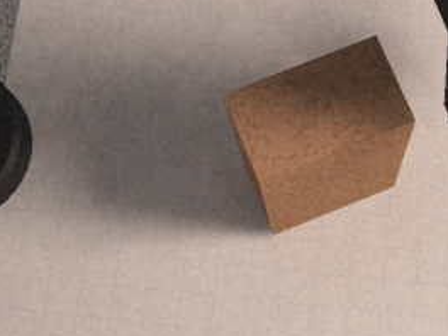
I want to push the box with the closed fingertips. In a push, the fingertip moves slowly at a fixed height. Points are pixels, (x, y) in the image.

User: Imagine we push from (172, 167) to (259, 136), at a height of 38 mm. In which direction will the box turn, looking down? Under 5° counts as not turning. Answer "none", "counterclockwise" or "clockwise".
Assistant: clockwise
